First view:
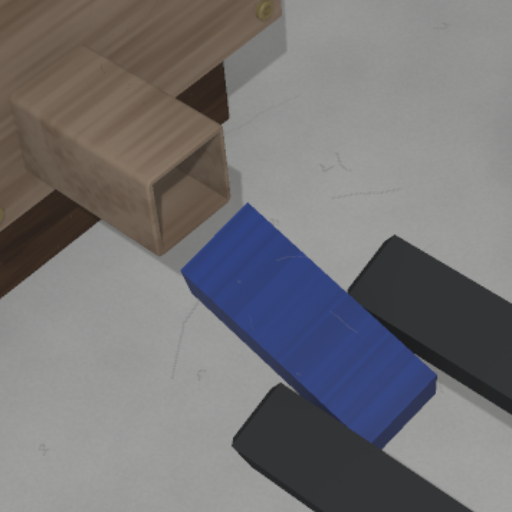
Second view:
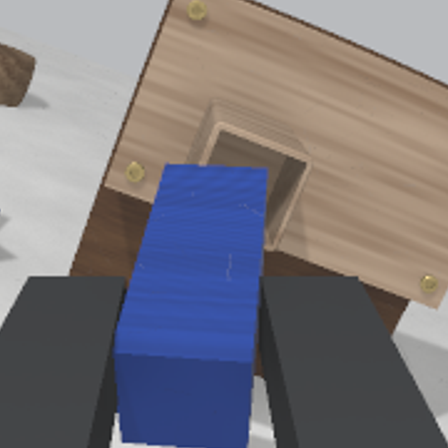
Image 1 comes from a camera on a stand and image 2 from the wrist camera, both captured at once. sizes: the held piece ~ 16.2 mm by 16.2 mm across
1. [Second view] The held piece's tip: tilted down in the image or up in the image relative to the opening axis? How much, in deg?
Up, 17°
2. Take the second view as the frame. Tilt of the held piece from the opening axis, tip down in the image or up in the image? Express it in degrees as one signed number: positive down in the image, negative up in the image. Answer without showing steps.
-17
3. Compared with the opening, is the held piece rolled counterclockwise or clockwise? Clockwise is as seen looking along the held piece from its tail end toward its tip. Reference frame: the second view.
Counterclockwise
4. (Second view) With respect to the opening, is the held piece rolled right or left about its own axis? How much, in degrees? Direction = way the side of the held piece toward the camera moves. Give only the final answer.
Left, 21°
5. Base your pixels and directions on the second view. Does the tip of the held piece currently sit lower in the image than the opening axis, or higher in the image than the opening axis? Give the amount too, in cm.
Lower, 0.05 cm
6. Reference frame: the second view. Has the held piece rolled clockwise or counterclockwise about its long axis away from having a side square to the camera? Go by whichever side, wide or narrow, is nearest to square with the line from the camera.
Counterclockwise
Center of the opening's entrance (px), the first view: [191, 192]
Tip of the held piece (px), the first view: [219, 248]
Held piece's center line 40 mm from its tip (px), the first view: [389, 406]
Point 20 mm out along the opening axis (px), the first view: [275, 244]
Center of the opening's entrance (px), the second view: [246, 188]
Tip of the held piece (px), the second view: [216, 208]
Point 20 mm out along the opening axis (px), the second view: [255, 221]
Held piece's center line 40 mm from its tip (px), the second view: [185, 387]
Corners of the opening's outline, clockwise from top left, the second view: [220, 129], [307, 163], [271, 246], [186, 214]
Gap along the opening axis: 1.14 cm
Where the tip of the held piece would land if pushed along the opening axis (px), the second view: [214, 191]
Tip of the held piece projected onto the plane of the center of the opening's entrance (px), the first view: [171, 218]
